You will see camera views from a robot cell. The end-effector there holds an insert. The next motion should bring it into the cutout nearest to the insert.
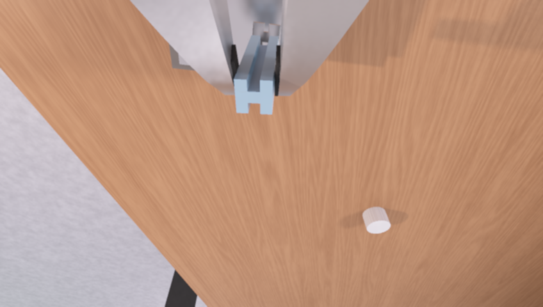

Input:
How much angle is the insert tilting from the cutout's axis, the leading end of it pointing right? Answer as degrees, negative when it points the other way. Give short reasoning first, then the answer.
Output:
Leading end at [265, 49]
50 mm back along its center line: [256, 87]
If it were straight, that would be at [263, 88]
The difference has a component of 6.9 px left
At about 2.18 px/mm, that's 6.9 / 2.18 = 3.2 mm
Its tail end leans asin(3.2 / 50) = 4° that way, so its leading end points right
=> 4
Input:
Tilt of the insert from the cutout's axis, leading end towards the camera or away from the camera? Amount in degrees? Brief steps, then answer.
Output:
If it were straight, the insert would be seen about 19° from end-on
It's seen about 19° from end-on
Its tail end leans 19 - 19 = 0°
=> 0°
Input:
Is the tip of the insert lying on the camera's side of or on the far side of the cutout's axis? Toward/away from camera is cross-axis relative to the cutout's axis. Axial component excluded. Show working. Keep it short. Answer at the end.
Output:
Leading end at [265, 49], cutout at [265, 37]
Gap along the axis ≈ 29.7 mm
Pushed straight in, it lands at [265, 34]
Its miss has a component of 3.2 px towards the camera
Scale that way ≈ 1.51 px/mm
Offset = 3.2 / 1.51 = 2.1 mm
=> Camera's side
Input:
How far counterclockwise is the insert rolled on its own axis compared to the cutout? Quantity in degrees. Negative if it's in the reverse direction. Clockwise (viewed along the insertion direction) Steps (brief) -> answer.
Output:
Across its leading end, its midline runs from [251, 49] to [278, 50]
Matched to the cutout, that would run from [251, 47] to [278, 51]
So it's rolled about 6° counterclockwise
=> 6
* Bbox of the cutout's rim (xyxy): [252, 22, 279, 51]
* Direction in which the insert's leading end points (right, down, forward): [0.06, -0.65, 0.76]
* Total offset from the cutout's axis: 2.1 mm
